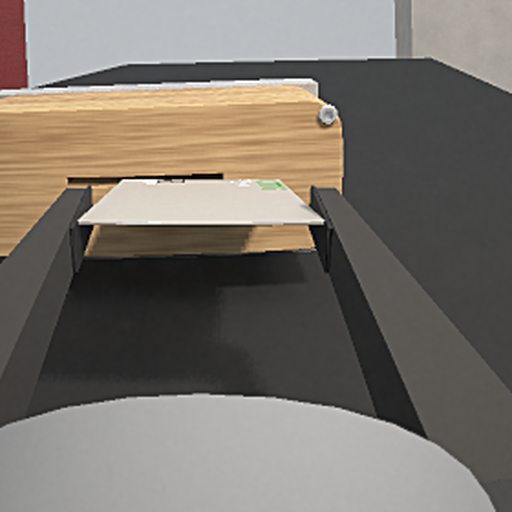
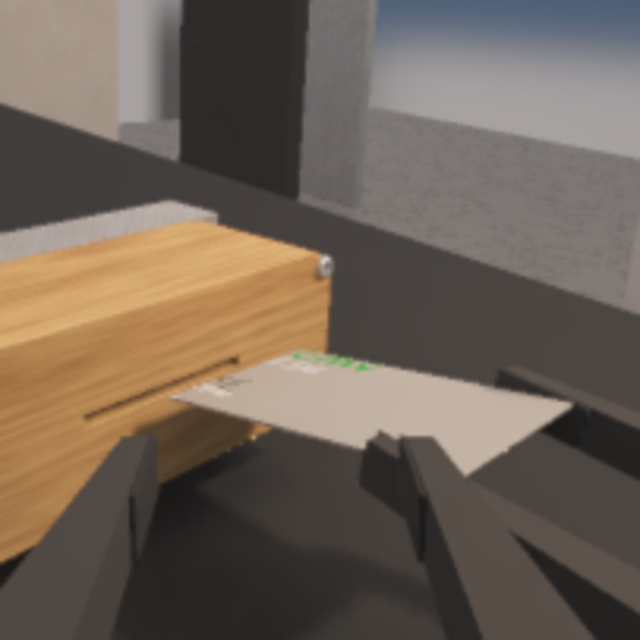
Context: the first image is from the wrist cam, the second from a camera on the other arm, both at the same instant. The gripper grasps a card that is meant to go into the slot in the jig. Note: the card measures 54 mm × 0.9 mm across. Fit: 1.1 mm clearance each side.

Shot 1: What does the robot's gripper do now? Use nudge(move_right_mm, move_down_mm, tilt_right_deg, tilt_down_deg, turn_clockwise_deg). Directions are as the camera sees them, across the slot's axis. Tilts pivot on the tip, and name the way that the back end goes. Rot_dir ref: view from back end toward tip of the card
nudge(-20.3, 1.9, 0, 8, -2)
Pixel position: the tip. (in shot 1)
(200, 181)
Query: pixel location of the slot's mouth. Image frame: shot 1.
(144, 180)
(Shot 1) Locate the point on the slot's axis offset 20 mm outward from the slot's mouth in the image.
(139, 195)
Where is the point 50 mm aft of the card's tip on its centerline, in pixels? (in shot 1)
(201, 201)
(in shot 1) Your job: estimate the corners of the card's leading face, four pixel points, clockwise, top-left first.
(127, 179), (274, 179), (274, 181), (127, 181)
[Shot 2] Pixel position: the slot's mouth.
(167, 388)
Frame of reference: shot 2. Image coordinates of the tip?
(239, 372)
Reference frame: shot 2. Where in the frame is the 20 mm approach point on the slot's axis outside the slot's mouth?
(220, 412)
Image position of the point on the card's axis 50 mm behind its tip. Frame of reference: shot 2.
(387, 406)
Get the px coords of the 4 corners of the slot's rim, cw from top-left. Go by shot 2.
(85, 416), (238, 356), (238, 365), (85, 427)
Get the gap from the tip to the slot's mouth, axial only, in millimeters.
7.7 mm
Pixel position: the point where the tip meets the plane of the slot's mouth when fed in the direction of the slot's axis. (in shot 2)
(220, 364)
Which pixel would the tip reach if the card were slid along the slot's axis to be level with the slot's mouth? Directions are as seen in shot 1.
(200, 175)
